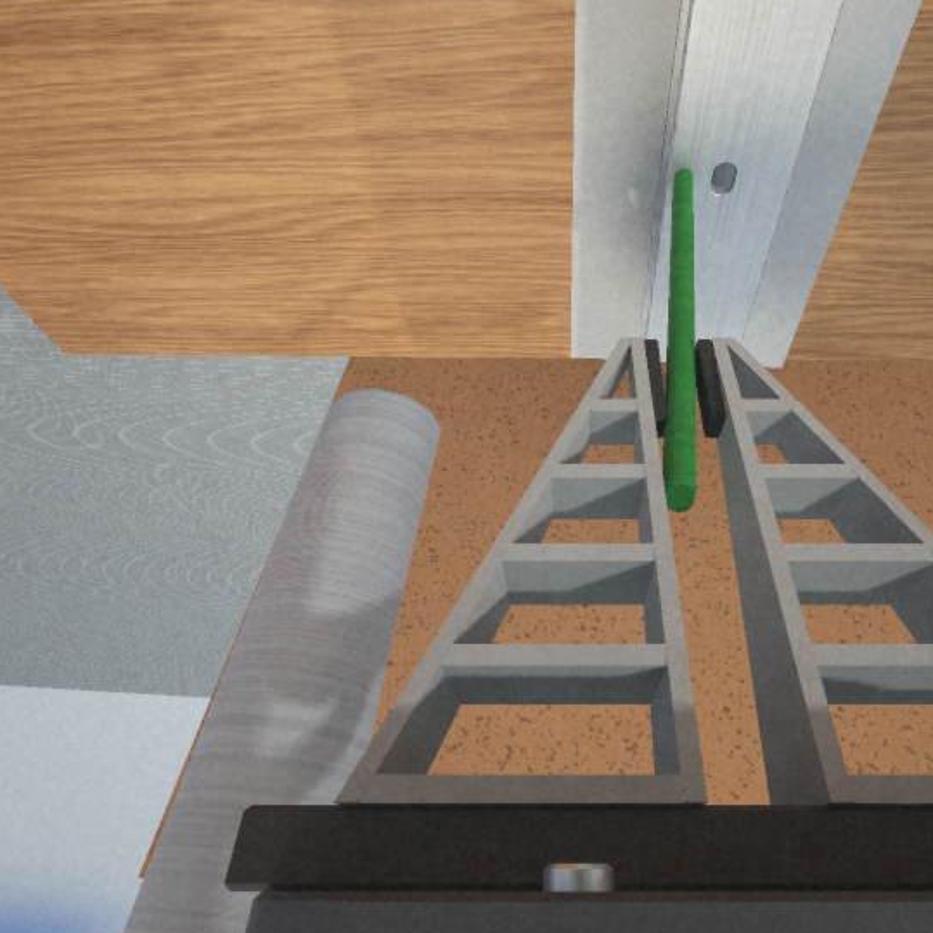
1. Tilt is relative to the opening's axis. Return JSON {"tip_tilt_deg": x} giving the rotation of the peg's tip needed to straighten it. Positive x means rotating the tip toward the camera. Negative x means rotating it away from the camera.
{"tip_tilt_deg": 3.6}
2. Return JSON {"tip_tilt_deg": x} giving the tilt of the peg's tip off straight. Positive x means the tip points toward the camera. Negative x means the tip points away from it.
{"tip_tilt_deg": -3.6}
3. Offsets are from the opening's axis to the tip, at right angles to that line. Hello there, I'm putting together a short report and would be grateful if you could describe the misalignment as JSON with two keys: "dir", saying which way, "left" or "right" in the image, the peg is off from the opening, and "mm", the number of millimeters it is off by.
{"dir": "left", "mm": 9}
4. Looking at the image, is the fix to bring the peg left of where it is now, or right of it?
The fix is to bring it right.
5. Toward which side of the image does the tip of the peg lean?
Right
